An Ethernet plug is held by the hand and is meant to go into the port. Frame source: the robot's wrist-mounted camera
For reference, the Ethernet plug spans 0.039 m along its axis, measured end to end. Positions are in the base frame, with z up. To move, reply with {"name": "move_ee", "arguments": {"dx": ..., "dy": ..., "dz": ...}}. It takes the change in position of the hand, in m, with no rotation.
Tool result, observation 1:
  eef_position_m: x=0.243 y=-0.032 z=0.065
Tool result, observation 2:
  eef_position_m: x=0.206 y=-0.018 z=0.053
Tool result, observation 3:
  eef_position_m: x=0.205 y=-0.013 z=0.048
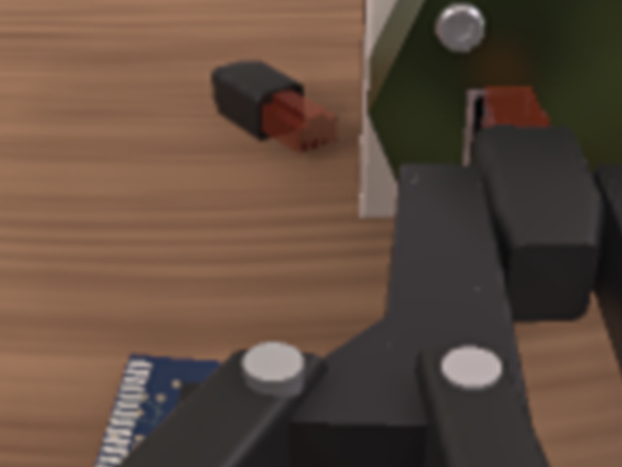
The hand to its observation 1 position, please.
{"name": "move_ee", "arguments": {"dx": 0.038, "dy": -0.019, "dz": 0.017}}
